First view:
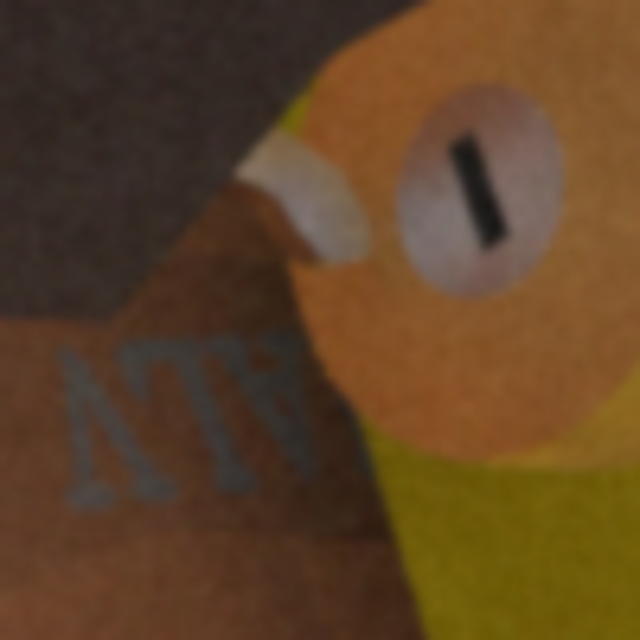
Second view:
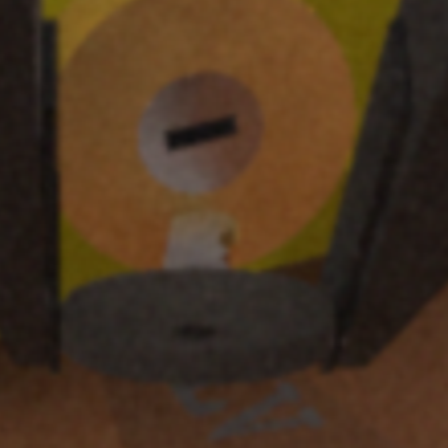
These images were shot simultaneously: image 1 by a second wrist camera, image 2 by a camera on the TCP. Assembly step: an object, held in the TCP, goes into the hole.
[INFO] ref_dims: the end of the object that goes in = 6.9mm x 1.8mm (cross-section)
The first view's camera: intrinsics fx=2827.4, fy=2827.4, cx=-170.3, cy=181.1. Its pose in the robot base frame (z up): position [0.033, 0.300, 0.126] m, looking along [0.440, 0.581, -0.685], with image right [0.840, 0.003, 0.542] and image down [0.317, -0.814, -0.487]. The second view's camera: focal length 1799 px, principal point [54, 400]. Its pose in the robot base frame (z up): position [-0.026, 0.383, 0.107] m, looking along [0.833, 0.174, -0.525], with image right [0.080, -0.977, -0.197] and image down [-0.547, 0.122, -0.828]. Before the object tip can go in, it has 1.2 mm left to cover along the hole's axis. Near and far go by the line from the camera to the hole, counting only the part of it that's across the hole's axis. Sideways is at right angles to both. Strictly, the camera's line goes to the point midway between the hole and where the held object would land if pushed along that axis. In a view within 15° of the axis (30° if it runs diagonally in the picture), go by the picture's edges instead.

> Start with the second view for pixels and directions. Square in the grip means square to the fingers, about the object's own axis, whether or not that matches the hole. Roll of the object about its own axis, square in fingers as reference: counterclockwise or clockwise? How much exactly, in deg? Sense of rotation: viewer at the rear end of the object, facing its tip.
1° counterclockwise

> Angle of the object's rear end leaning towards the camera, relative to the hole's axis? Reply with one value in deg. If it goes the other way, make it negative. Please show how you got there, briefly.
Tip at [207, 219]
30 mm back along its center line: [197, 309]
If it were straight, that would be at [285, 362]
The difference has a component of 80.2 px towards the camera
At about 9.78 px/mm, that's 80.2 / 9.78 = 8.2 mm
Its rear end leans asin(8.2 / 30) = 16° that way, so its tip points away from the camera
Final answer: 16

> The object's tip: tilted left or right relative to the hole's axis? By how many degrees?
8° right

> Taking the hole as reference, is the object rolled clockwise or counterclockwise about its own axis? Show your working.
Across its tip, its midline runs from [197, 219] to [218, 219]
Matched to the hole, that would run from [197, 221] to [217, 217]
So it's rolled about 11° clockwise
Final answer: Clockwise

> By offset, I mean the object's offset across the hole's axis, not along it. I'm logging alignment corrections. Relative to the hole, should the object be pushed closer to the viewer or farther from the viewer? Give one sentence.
It should be pushed closer to the viewer.

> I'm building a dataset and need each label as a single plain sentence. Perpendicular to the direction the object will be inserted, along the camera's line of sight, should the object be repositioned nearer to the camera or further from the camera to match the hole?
It should be repositioned nearer to the camera.

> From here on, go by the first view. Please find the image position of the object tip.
[358, 244]

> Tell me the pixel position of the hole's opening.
[478, 190]

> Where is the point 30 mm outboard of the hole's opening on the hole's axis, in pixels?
[89, 126]

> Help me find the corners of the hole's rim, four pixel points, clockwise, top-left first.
[446, 146], [473, 127], [512, 236], [483, 255]

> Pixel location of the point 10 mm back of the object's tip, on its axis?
[257, 178]

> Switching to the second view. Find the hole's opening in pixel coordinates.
[201, 133]

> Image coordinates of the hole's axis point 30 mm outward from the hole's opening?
[279, 265]

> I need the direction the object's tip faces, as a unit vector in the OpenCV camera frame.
[0.11, -0.35, 0.93]

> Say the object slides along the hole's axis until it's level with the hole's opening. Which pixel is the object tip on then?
[205, 214]

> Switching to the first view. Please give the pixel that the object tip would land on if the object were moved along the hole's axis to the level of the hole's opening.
[372, 246]
